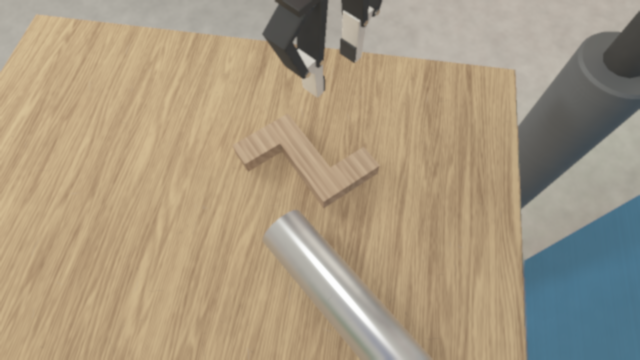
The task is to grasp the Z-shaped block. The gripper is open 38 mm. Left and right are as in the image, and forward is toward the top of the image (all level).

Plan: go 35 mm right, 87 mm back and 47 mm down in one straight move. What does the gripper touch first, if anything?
Nothing
